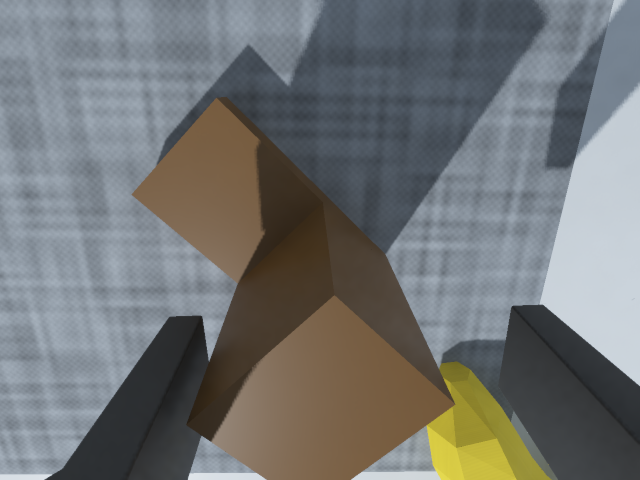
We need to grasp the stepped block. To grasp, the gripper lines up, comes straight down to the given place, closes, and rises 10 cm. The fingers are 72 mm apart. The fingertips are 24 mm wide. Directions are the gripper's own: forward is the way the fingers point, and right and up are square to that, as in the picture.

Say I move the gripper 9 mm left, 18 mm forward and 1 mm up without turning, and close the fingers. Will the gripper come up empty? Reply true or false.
false

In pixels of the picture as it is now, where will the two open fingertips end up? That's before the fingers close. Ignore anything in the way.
(190, 315) and (444, 307)

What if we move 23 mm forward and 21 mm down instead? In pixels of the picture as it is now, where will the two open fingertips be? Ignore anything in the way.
(233, 369) and (461, 361)
